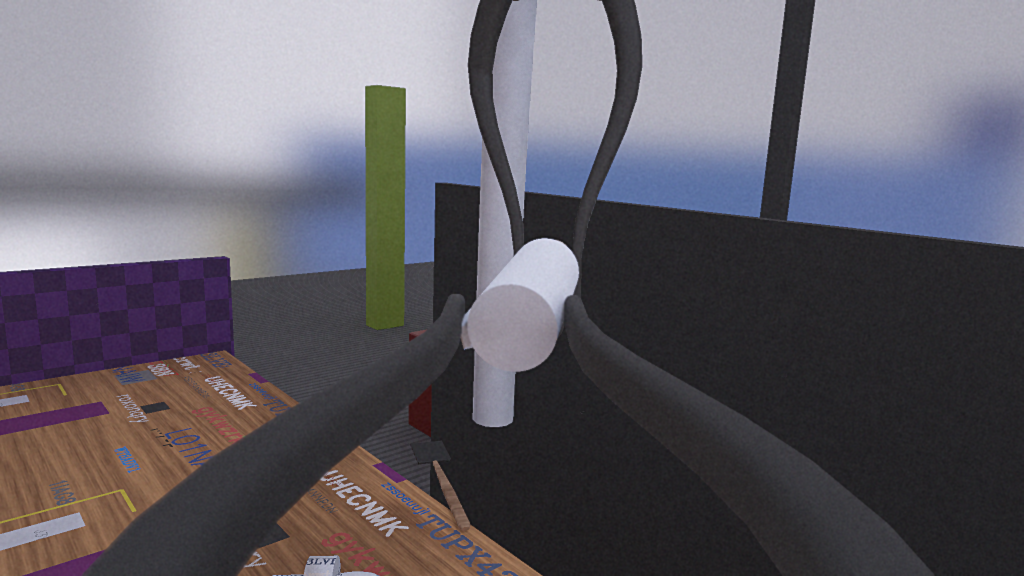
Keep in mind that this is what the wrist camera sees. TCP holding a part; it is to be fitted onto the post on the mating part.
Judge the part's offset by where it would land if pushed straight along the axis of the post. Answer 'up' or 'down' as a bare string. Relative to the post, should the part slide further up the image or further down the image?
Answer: down
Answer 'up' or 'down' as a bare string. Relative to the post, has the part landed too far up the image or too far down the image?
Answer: up
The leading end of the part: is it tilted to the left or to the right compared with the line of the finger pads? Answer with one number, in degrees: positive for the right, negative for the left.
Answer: 10
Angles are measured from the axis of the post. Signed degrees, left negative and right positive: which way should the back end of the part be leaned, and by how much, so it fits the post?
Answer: +5°
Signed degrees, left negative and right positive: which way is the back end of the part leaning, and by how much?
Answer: -5°
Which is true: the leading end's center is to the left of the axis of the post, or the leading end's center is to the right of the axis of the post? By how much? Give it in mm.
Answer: Right, 1.0 mm
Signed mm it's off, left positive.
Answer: -1.0 mm
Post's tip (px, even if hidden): (542, 333)
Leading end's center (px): (545, 271)
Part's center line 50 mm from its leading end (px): (514, 325)
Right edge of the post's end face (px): (549, 333)
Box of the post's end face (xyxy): [535, 326, 549, 340]
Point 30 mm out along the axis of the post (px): (537, 369)
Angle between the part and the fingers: 10°
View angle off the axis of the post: 18°
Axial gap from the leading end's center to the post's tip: 7.4 mm
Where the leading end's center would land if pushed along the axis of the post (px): (546, 265)
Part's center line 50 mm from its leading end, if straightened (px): (536, 323)
